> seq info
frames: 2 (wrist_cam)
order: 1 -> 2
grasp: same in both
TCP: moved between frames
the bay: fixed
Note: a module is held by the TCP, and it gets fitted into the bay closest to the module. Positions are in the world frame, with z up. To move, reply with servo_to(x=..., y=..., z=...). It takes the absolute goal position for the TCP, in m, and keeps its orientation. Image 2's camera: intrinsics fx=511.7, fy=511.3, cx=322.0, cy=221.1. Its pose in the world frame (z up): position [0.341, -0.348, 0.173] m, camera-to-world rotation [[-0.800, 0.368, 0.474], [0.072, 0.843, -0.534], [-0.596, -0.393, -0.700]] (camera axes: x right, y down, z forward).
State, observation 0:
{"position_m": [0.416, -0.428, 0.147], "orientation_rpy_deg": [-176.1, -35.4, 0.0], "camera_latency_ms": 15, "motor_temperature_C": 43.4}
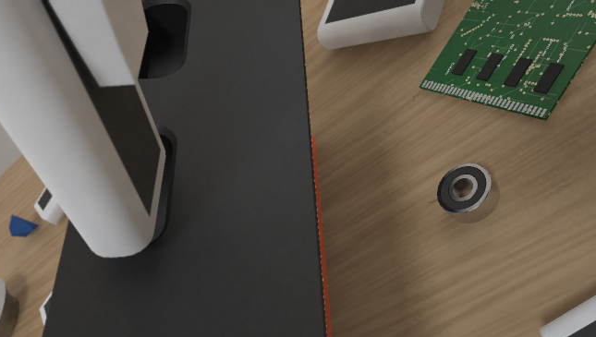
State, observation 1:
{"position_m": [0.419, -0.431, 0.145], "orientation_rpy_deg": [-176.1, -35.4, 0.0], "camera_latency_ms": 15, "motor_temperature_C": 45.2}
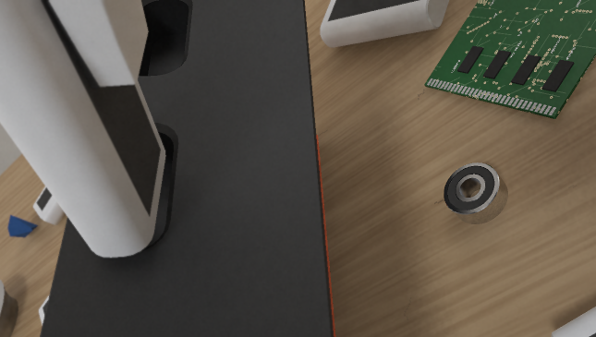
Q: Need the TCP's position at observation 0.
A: [0.416, -0.428, 0.147]
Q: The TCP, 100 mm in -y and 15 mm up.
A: servo_to(x=0.419, y=-0.531, z=0.160)
